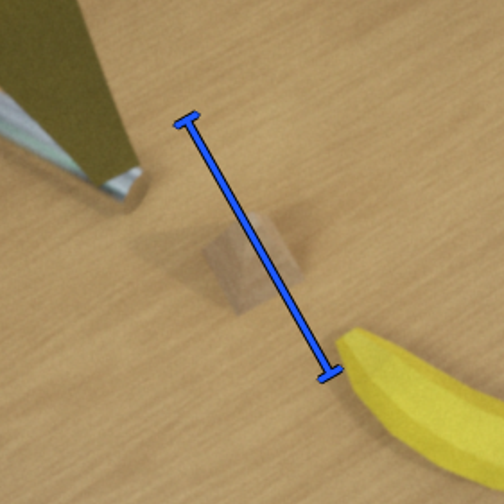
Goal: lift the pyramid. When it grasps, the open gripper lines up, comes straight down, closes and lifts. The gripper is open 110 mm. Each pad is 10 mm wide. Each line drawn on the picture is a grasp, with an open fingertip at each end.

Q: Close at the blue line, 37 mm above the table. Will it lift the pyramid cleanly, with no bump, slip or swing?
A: Yes.
